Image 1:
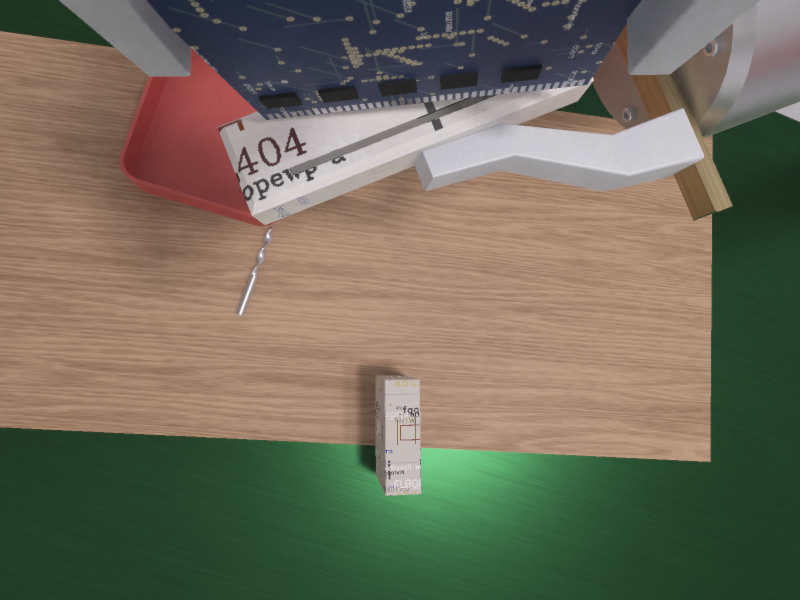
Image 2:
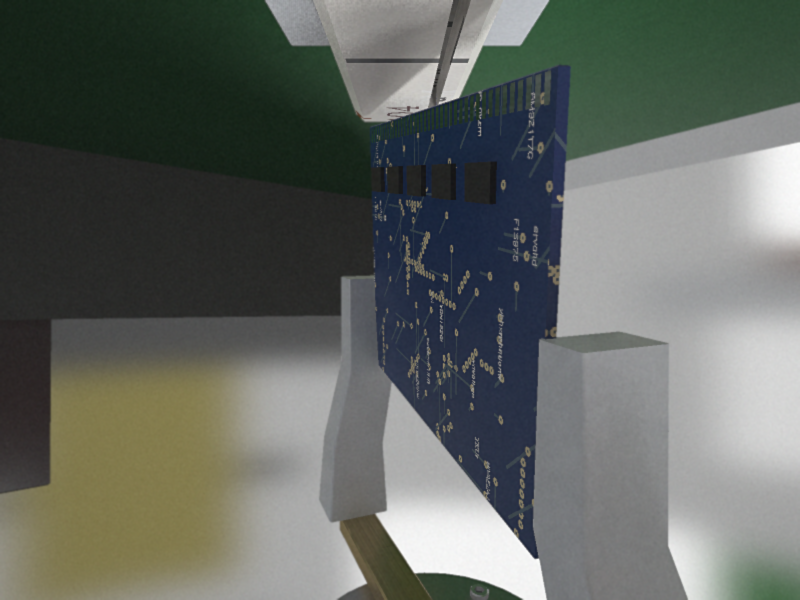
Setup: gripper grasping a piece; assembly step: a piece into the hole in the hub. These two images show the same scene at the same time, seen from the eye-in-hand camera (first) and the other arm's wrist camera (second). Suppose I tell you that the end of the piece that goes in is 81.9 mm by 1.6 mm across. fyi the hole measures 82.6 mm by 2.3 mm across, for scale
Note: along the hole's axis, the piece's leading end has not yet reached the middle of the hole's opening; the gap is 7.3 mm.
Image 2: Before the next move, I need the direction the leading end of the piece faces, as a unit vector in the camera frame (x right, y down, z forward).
[-0.02, -0.97, -0.24]
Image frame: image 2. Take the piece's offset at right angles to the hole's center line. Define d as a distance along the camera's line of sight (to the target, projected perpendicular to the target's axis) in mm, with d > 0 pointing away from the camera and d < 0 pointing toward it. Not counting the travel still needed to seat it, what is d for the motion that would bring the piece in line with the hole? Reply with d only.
-2
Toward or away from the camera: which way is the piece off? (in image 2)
Away from the camera
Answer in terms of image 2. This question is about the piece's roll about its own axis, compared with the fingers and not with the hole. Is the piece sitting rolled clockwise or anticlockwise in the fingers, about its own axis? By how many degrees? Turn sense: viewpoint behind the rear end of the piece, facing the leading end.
4° anticlockwise
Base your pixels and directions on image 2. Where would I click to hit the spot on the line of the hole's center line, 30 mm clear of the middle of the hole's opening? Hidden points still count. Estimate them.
(443, 233)
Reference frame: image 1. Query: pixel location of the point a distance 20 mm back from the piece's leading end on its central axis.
(417, 66)
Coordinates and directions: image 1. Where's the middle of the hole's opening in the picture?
(433, 116)
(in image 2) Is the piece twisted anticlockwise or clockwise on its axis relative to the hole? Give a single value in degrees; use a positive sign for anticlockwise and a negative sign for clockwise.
-18
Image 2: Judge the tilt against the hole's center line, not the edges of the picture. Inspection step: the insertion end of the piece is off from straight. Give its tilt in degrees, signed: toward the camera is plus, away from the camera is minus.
6°
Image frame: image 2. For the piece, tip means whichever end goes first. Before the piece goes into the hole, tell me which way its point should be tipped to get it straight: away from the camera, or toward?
Away
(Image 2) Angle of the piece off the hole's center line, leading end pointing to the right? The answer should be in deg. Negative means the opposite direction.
-1
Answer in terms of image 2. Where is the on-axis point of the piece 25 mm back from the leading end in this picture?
(431, 245)
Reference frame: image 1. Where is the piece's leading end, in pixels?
(422, 100)
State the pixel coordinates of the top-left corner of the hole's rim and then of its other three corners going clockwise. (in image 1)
(292, 167), (569, 57), (572, 65), (295, 174)
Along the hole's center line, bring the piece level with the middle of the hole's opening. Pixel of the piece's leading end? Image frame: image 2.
(431, 65)
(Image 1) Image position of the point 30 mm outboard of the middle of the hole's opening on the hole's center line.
(441, 60)
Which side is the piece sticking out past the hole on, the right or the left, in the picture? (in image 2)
left
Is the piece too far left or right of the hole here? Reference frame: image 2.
left
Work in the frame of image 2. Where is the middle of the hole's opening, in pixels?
(445, 61)
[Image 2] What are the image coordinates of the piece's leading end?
(431, 108)
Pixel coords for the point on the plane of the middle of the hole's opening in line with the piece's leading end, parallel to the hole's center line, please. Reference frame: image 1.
(421, 111)
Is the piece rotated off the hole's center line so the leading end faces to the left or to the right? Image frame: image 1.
right
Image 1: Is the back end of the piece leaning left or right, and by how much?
Left, 5°
